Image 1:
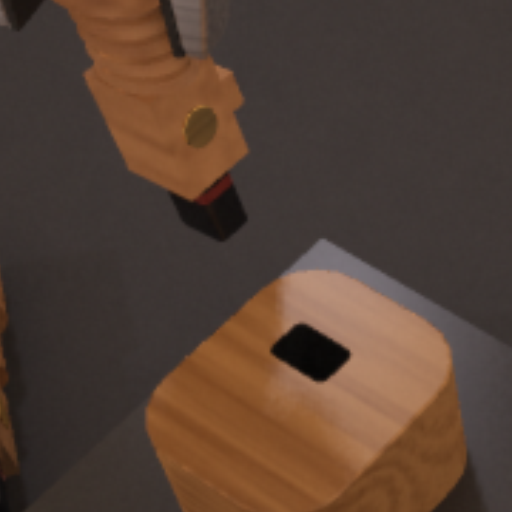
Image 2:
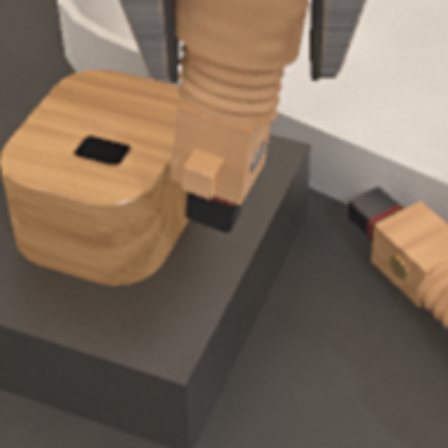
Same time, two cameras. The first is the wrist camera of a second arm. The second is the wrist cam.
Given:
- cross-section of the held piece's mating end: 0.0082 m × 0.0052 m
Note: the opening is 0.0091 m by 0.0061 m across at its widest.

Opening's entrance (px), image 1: (310, 352)
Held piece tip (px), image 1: (215, 221)
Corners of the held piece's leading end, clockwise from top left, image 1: (181, 222), (208, 199), (249, 219), (222, 243)
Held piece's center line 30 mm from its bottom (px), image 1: (128, 22)
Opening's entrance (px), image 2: (102, 150)
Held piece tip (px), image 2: (212, 216)
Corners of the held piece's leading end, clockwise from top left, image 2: (196, 197), (240, 214), (228, 234), (183, 217)
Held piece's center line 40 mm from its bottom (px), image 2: (238, 12)
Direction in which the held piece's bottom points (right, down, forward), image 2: [-0.10, 0.75, 0.65]
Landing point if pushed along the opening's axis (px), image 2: (212, 218)
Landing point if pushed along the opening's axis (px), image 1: (216, 224)
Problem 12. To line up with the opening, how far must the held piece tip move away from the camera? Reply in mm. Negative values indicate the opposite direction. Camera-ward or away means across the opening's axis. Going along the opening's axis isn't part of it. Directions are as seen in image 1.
-25
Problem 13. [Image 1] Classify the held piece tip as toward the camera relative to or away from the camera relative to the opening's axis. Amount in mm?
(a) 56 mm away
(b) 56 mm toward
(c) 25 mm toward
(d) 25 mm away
d
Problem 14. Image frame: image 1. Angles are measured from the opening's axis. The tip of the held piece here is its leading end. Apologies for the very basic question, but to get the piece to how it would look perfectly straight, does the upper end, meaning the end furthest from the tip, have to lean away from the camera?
No
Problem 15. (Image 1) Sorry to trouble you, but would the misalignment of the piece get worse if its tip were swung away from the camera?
No
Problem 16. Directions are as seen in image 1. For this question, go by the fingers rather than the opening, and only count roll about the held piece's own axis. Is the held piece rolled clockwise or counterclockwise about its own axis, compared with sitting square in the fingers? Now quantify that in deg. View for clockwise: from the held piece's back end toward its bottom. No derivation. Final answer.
Clockwise, 22.3°
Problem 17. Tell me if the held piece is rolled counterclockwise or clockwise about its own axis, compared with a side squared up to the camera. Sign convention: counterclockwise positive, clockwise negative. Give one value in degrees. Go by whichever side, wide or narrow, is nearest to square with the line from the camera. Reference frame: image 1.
28.8
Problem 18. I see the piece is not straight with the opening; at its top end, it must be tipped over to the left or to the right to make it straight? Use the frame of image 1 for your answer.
It must be tipped to the right.
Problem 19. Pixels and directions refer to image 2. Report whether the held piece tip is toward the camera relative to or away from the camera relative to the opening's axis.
Toward
